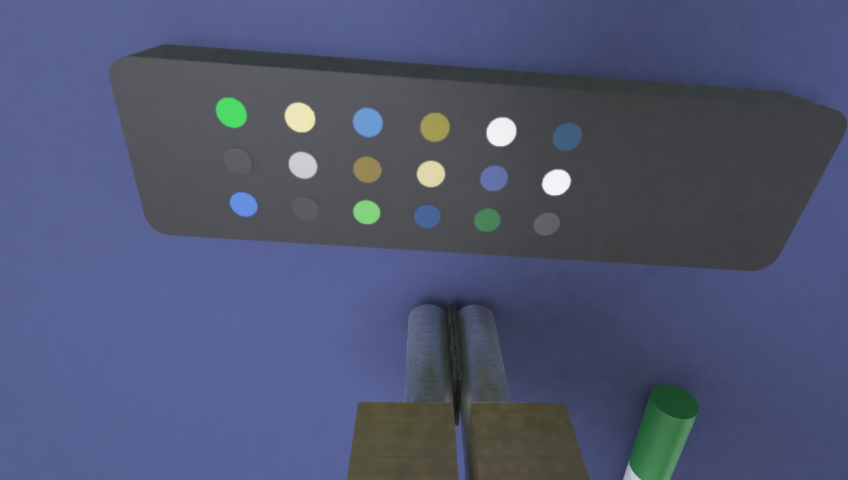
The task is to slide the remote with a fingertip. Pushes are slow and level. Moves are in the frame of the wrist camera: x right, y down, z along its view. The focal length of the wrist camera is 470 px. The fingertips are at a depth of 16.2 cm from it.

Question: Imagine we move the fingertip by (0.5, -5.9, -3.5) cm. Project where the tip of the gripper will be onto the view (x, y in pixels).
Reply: (476, 132)

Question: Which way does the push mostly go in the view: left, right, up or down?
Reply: up

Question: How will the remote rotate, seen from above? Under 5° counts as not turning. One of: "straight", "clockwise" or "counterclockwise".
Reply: straight
